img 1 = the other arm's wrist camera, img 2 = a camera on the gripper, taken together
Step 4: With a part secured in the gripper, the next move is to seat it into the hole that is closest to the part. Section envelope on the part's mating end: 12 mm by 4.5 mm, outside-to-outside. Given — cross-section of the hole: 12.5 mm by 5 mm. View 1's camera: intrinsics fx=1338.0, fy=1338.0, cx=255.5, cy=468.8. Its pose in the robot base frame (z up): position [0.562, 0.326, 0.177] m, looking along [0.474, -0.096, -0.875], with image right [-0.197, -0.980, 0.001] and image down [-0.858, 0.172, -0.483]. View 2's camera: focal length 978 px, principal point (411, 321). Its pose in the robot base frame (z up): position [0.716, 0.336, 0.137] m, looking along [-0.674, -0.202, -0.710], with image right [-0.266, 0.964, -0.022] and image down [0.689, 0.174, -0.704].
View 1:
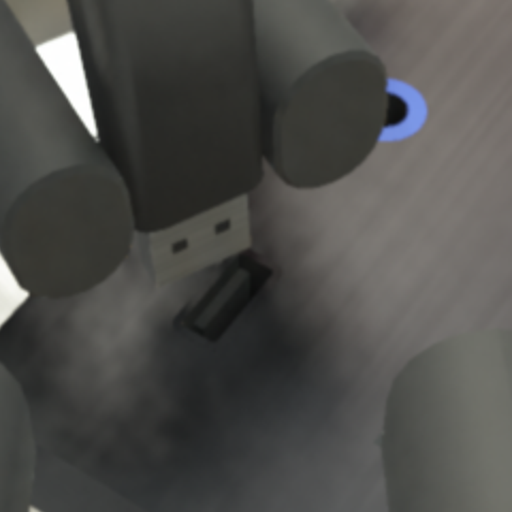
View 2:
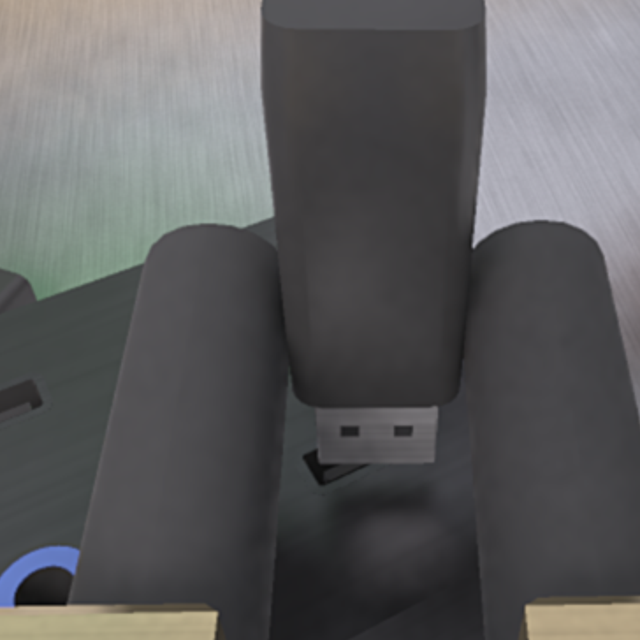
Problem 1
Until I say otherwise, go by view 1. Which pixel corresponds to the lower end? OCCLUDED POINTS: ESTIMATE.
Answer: (196, 254)
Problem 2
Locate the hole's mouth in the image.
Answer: (228, 297)
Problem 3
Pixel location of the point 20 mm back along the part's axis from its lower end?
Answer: (179, 131)
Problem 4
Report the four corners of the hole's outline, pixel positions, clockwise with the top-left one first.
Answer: (240, 252), (275, 271), (215, 344), (179, 324)
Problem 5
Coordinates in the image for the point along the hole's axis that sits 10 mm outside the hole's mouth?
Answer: (226, 243)
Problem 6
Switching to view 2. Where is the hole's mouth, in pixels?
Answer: (360, 448)
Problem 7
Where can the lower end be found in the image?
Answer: (376, 446)
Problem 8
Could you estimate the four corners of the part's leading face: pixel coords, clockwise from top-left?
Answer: (320, 430), (432, 429), (434, 464), (318, 464)
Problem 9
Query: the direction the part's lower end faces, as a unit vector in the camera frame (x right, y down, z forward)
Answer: [-0.02, 0.69, 0.73]
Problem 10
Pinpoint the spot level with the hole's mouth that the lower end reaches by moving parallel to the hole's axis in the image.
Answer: (379, 475)
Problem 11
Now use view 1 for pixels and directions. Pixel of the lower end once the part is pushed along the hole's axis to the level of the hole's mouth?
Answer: (198, 281)
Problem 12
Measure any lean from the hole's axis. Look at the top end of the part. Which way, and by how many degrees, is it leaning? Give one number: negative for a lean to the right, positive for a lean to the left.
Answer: +3°
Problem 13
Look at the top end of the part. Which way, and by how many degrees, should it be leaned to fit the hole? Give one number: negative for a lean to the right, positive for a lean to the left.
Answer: -3°
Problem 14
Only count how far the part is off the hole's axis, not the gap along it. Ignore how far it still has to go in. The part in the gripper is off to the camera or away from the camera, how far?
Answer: Away from the camera, 2.5 mm.
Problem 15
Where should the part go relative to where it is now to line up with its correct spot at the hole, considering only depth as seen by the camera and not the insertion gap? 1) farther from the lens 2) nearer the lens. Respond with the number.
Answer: 2
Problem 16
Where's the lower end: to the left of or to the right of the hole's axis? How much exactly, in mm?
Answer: 3.4 mm left
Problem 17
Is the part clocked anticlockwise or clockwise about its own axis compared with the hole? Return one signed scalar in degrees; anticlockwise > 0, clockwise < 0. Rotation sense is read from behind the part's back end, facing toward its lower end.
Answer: -28
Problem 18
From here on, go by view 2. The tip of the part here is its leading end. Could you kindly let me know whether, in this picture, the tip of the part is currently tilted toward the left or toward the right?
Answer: The tip is tilted toward the left.
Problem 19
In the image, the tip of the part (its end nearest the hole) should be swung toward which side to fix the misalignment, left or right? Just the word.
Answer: right
